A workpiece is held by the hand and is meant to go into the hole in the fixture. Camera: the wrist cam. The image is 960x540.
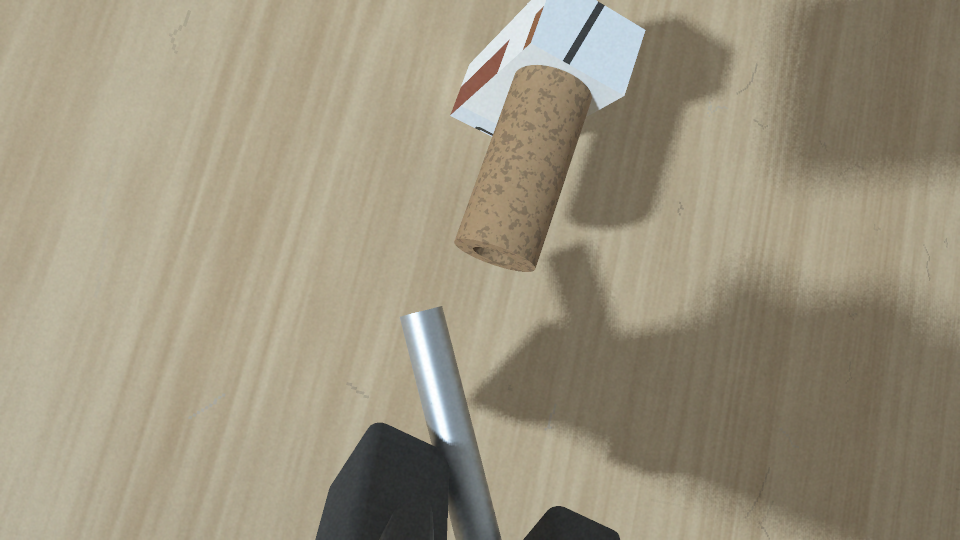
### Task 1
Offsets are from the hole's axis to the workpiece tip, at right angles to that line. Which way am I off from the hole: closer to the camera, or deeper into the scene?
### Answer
Closer to the camera.
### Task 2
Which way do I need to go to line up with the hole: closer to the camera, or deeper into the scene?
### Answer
Deeper into the scene.
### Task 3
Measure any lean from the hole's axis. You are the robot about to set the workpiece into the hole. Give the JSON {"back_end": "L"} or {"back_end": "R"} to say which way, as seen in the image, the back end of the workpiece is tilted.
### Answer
{"back_end": "R"}
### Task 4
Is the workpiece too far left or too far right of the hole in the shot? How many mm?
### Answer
Left, 6 mm
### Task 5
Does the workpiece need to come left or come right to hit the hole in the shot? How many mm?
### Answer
Right, 6 mm
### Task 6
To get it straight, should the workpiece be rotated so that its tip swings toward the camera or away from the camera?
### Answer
Away from the camera
